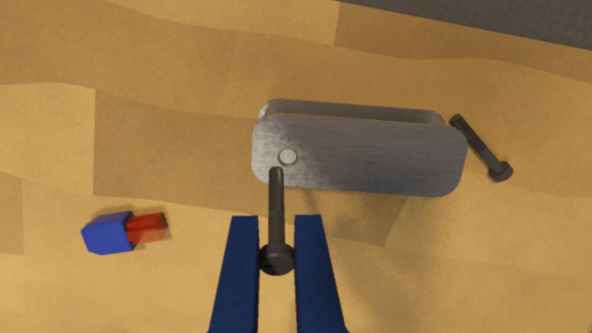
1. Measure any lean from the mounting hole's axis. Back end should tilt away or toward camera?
toward
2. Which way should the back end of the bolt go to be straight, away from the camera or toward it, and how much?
Toward the camera, 16.9 degrees.
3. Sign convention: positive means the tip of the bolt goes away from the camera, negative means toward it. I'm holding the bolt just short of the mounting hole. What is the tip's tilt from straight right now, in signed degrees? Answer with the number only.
-16.9
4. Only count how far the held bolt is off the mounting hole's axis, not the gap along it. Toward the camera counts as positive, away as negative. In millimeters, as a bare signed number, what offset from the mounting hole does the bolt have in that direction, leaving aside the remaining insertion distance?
4.3
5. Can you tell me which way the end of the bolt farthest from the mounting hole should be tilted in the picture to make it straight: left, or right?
Left
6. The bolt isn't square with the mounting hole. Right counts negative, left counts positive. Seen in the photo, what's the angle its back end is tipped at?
-5.1°
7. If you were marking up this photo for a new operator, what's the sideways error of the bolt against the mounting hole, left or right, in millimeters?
Left, 3.7 mm
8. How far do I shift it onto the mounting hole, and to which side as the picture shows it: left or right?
3.7 mm to the right
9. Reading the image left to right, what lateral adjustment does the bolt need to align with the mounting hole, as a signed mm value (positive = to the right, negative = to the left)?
+3.7 mm
